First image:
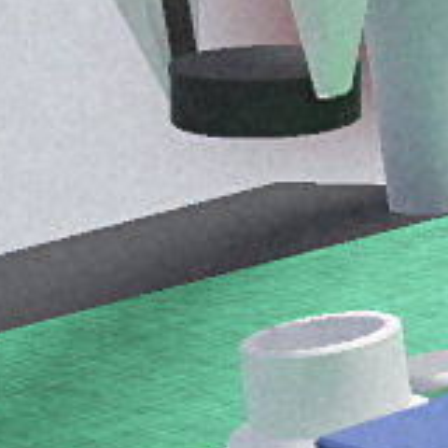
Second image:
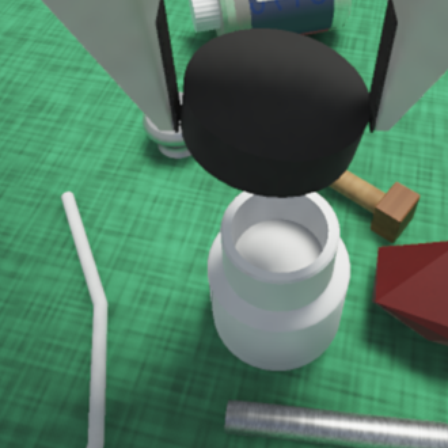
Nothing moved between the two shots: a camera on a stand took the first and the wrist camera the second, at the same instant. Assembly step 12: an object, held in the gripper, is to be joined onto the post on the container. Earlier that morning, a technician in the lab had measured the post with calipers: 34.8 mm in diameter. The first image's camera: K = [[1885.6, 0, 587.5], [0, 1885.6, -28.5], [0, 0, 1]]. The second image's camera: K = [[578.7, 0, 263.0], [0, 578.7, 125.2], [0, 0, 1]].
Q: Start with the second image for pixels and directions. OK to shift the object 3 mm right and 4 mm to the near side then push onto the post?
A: No. That move goes the wrong way. Tilt the object's upper end 9° left, pivoting on its lower end. Move the object 3 mm right and 4 mm to the far side. Then push it straight on.
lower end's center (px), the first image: (266,117)
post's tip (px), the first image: (320,332)
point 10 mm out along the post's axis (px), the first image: (313,286)
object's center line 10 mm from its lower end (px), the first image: (265,71)
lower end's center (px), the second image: (269,126)
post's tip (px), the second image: (279,228)
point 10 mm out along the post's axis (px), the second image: (280,208)
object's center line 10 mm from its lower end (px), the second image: (277,94)
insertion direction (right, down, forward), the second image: [0.00, 0.68, 0.73]
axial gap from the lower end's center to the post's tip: 47 mm
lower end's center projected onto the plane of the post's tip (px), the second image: (268,239)
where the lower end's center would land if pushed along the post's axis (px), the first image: (296,336)
